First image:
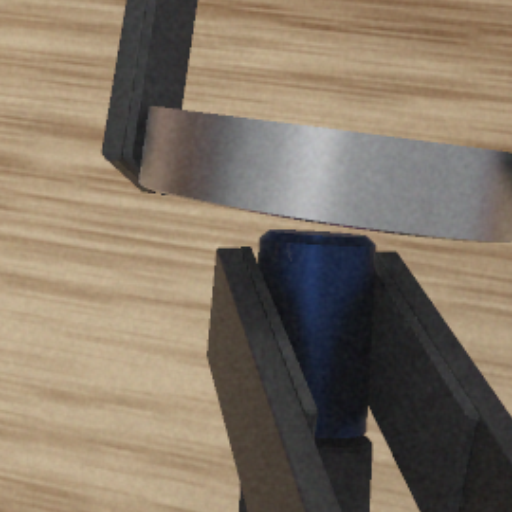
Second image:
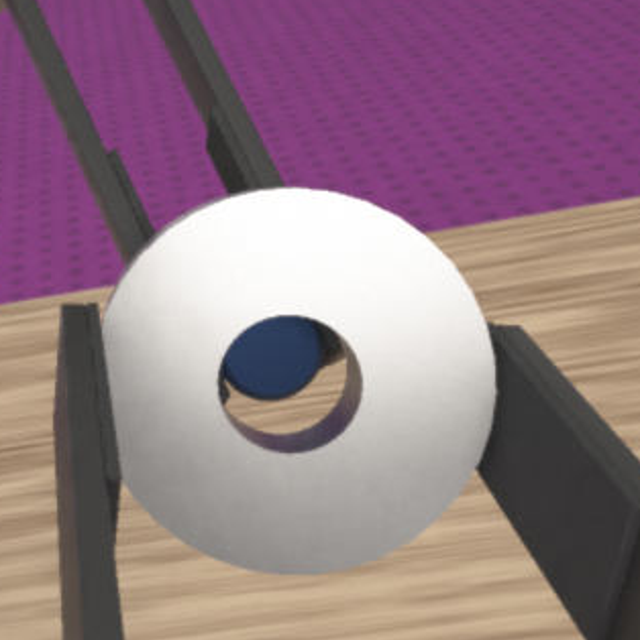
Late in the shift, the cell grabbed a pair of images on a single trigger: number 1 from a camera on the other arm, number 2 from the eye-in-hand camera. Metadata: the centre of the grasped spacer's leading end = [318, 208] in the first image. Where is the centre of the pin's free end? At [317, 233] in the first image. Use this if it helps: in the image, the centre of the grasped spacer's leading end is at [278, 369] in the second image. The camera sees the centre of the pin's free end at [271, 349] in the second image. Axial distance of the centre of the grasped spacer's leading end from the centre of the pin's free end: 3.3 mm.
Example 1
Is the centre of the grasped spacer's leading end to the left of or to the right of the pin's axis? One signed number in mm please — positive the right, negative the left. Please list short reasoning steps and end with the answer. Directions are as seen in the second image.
Leading end at [278, 369], pin at [271, 349]
Gap along the axis ≈ 3.3 mm
Pushed straight on, it lands at [273, 364]
Its miss has a component of 2.1 px to the right
Scale that way ≈ 7.11 px/mm
Offset = 2.1 / 7.11 = 0.3 mm
Answer: 0.3
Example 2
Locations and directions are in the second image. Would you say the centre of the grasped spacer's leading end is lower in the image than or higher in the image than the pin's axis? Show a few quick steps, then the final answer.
Leading end at [278, 369], pin at [271, 349]
Gap along the axis ≈ 3.3 mm
Pushed straight on, it lands at [273, 364]
Its miss has a component of 14.5 px toward the bottom of the picture
Scale that way ≈ 6.92 px/mm
Offset = 14.5 / 6.92 = 2.1 mm
Answer: lower
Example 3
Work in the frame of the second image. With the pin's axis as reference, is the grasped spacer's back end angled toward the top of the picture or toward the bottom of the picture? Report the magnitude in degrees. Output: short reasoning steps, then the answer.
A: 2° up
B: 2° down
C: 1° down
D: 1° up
Leading end at [278, 369]
10 mm back along its center line: [288, 382]
If it were straight, that would be at [296, 384]
The difference has a component of 2.2 px toward the top of the picture
At about 7.5 px/mm, that's 2.2 / 7.5 = 0.3 mm
Its back end leans asin(0.3 / 10) = 2° that way, so its leading end points toward the bottom of the picture
Answer: A
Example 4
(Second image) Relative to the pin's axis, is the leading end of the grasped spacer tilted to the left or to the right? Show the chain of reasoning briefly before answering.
Leading end at [278, 369]
10 mm back along its center line: [288, 382]
If it were straight, that would be at [296, 384]
The difference has a component of 8.1 px to the left
At about 7.73 px/mm, that's 8.1 / 7.73 = 1.0 mm
Its back end leans asin(1.0 / 10) = 6° that way, so its leading end points to the right
Answer: right
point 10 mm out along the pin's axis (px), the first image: [320, 161]
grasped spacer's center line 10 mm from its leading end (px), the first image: [329, 138]
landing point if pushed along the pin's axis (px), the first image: [317, 232]
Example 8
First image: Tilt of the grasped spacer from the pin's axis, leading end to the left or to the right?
left
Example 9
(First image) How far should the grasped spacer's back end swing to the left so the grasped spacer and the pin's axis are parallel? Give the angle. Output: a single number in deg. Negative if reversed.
6
